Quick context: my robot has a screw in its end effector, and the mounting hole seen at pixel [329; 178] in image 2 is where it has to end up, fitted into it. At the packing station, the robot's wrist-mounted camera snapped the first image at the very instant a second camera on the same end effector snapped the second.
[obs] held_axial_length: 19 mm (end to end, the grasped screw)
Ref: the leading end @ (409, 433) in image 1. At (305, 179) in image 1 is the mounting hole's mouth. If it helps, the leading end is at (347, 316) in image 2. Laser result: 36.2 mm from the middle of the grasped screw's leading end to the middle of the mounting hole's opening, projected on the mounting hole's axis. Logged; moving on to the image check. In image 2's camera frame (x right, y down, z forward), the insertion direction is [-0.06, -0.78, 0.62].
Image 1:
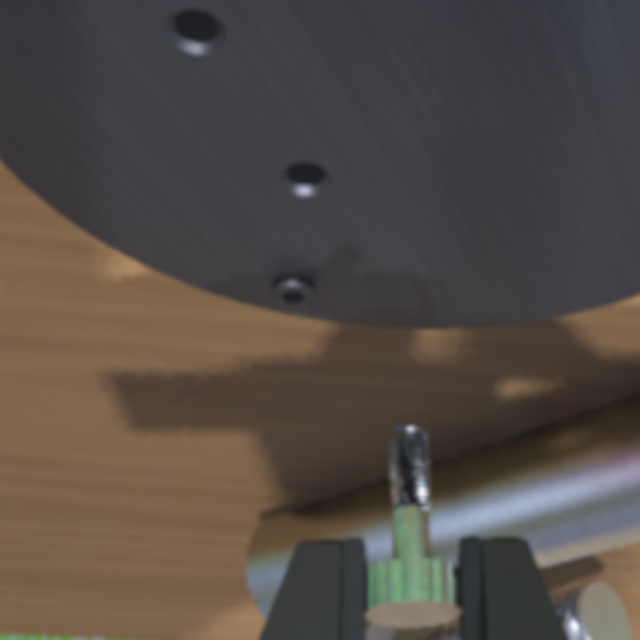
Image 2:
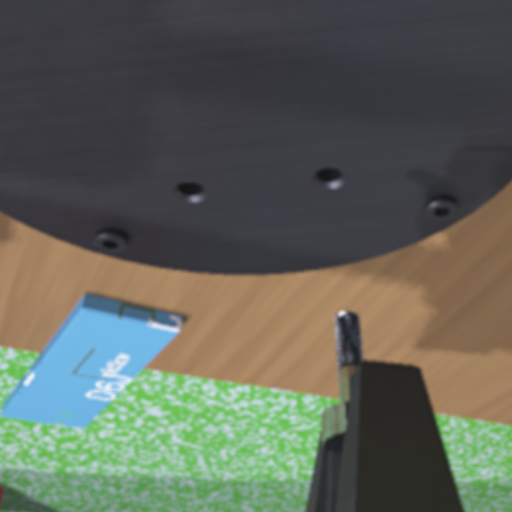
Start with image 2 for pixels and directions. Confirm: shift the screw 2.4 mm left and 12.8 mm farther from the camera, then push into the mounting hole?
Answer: Not yet. Tilt the screw's rear end 2° left, pivoting on its leading end. Then make that move, and push it straight in.
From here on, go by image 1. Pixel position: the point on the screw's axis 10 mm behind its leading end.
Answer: (411, 525)
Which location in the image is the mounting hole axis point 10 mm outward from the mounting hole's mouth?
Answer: (301, 242)
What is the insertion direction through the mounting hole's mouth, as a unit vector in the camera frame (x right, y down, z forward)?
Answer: [-0.02, -0.80, 0.60]
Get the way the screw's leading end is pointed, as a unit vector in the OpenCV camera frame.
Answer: [-0.04, -0.82, 0.57]
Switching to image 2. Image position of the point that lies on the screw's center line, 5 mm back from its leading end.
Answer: (349, 347)
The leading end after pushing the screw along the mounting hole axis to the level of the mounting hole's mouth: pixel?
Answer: (341, 134)
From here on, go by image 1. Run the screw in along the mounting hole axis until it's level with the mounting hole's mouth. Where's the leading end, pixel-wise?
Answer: (407, 173)
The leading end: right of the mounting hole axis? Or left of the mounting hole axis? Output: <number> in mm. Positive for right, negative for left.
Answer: +12.9
